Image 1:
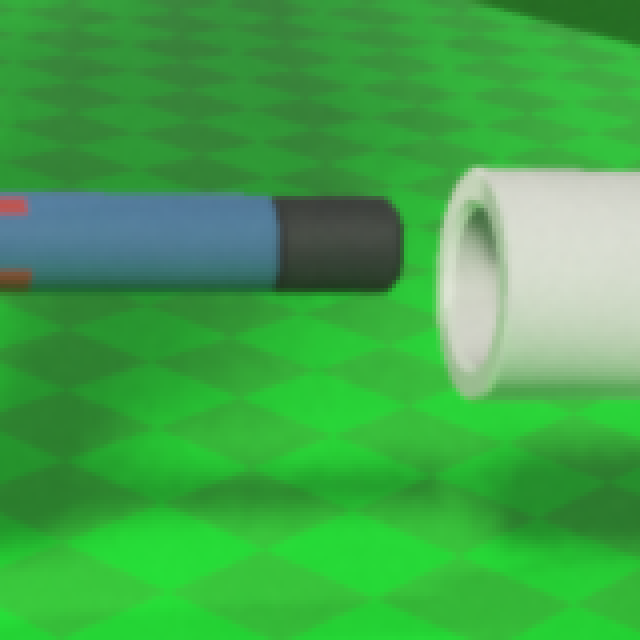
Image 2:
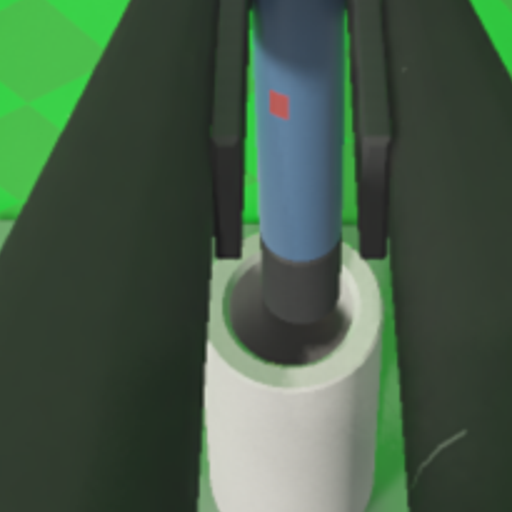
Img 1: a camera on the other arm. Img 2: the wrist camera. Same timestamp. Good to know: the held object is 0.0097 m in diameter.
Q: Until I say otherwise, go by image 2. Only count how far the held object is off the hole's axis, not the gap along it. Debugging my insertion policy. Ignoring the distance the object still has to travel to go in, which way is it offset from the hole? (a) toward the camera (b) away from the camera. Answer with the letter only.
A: a
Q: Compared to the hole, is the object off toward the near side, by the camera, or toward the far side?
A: Toward the near side, 3.9 mm.
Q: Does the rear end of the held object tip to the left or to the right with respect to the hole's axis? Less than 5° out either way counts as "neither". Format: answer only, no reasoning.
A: neither
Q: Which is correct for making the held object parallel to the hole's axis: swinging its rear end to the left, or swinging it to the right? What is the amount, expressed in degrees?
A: 0°
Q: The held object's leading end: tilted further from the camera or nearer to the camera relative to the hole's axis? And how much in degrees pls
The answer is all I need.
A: 0°
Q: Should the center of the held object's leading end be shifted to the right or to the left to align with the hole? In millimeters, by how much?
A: 1.3 mm left
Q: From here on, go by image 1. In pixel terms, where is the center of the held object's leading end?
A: [393, 246]
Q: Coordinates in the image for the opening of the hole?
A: [470, 287]
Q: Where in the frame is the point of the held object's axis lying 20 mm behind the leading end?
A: [208, 244]
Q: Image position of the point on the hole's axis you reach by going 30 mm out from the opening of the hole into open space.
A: [197, 286]
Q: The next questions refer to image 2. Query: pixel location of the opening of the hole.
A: [291, 304]
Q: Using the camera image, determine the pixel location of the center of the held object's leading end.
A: [301, 292]
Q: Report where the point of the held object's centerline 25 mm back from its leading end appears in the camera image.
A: [300, 165]
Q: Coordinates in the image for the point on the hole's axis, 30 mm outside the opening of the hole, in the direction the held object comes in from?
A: [290, 157]
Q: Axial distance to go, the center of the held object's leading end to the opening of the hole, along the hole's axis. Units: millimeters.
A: 8.7 mm
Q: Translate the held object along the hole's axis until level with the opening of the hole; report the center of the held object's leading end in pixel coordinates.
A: [301, 331]
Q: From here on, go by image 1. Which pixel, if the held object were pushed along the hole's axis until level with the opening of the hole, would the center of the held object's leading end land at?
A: [471, 246]
